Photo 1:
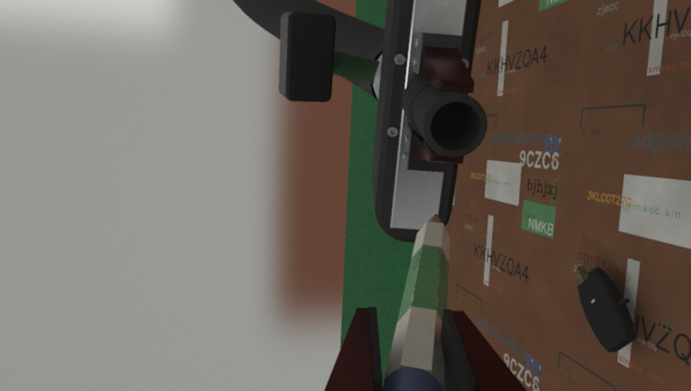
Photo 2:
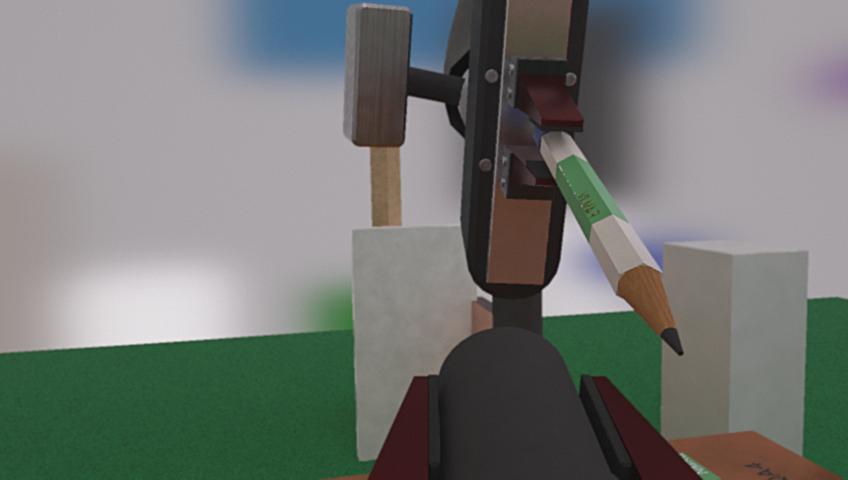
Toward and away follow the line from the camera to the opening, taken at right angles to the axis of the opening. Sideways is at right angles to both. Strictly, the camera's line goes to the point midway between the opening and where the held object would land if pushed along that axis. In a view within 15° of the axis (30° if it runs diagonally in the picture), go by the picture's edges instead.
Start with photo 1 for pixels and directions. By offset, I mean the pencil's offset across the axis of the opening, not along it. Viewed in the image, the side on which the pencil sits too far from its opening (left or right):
Left
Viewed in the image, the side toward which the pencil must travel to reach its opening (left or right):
Right
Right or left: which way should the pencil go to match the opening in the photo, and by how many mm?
Right, 5.7 mm
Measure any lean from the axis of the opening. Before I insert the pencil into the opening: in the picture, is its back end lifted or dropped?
Lifted
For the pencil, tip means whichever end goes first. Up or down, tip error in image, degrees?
Down 3°
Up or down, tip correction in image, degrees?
Up 3°
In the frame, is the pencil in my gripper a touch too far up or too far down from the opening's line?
down
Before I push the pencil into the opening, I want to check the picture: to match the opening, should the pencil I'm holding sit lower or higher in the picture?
higher
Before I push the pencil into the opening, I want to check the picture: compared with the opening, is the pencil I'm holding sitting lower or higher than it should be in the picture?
lower
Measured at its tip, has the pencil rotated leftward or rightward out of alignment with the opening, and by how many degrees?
Rightward, 11°
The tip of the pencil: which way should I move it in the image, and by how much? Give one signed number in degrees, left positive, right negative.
11°
